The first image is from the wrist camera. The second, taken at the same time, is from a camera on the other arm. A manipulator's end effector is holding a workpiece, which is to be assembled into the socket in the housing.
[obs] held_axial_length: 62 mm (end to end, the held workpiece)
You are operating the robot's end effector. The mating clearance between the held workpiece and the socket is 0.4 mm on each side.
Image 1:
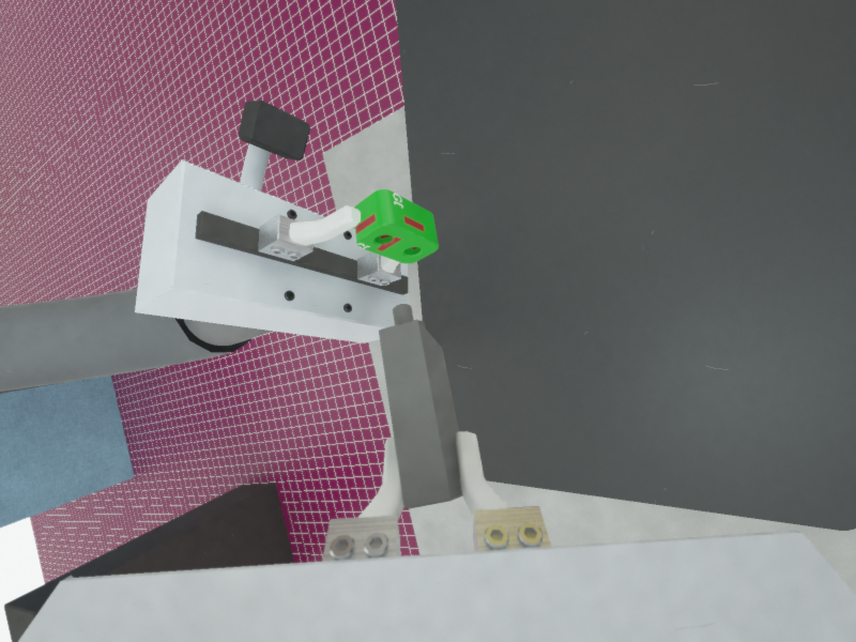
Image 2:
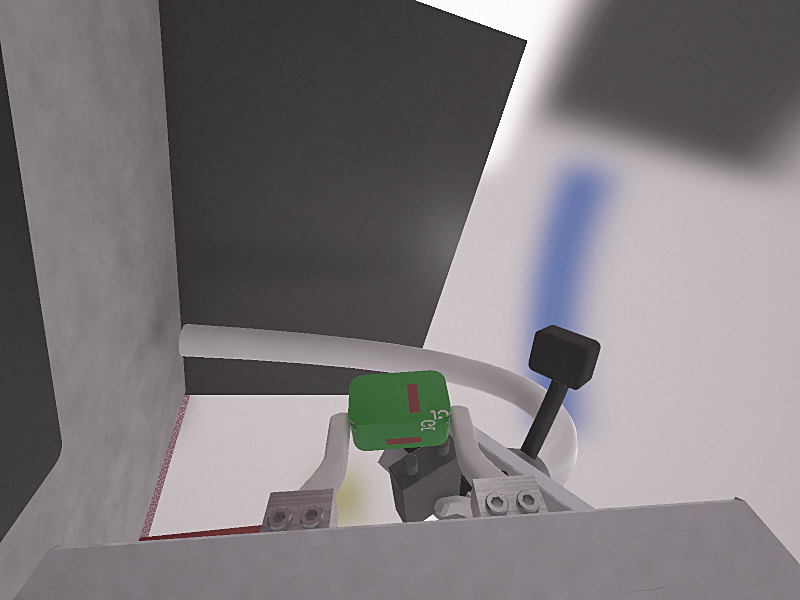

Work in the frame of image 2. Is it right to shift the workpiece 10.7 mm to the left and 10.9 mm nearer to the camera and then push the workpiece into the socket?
Not yet. Tilt the workpiece's back end 4° nearer to the camera, pivoting on its tip. Twist it 26° anticlockwise, as seen from its back end. Then make that move, and slide it straight in.
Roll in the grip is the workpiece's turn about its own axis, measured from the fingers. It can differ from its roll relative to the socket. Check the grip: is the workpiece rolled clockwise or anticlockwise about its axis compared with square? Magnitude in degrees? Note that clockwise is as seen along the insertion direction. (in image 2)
anticlockwise, 14°
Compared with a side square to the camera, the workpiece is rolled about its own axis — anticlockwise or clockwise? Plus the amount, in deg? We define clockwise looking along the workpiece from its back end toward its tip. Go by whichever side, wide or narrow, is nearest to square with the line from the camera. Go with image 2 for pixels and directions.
clockwise, 32°
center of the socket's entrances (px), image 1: (399, 246)
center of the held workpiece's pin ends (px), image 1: (409, 315)
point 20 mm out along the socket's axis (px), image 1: (405, 290)
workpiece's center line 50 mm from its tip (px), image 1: (434, 459)
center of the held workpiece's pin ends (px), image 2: (426, 450)
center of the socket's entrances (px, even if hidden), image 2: (399, 423)
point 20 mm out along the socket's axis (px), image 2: (401, 452)
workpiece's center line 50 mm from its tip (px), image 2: (427, 494)
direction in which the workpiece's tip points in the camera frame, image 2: [-0.05, -0.74, -0.67]
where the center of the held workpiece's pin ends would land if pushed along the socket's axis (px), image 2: (427, 399)
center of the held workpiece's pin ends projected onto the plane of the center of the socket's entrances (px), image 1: (396, 227)
